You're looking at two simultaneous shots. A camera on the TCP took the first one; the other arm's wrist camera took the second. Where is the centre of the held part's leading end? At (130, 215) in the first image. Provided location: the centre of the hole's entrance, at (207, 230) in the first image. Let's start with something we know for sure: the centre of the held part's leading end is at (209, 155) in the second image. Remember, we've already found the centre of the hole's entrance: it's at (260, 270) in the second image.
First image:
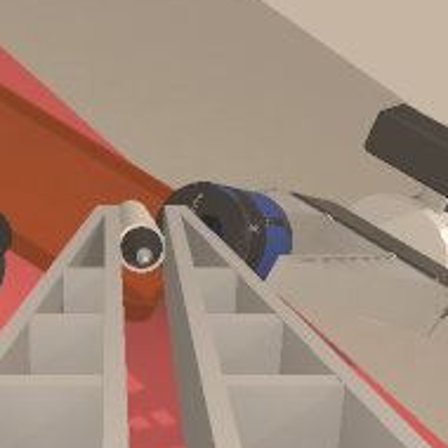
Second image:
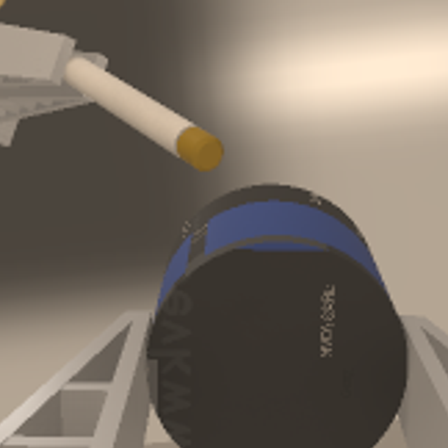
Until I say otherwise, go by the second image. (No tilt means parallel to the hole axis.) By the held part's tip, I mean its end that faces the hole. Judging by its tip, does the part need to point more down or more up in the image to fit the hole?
up
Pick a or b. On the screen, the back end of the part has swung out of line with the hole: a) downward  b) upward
b
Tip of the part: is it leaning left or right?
Right.
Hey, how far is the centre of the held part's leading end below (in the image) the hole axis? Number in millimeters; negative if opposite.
-6.3
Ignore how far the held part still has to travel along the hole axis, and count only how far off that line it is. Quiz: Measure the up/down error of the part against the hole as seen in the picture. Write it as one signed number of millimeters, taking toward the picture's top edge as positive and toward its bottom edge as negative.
+6.3 mm
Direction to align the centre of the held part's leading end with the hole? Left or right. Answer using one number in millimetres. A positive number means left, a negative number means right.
-9.8
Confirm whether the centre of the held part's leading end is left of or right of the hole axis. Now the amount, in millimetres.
left, 9.8 mm
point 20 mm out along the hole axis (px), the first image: (178, 227)
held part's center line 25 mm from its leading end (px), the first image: (133, 224)
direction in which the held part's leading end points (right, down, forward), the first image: [-0.01, -0.10, 1.00]
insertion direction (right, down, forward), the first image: [0.52, 0.04, 0.86]
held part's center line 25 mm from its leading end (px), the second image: (157, 122)
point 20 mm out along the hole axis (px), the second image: (258, 239)
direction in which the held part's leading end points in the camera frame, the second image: [0.52, 0.43, -0.74]
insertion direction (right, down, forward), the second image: [0.01, 0.34, -0.94]
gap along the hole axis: 67.8 mm
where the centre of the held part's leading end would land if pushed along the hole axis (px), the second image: (197, 231)
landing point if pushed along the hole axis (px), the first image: (243, 229)
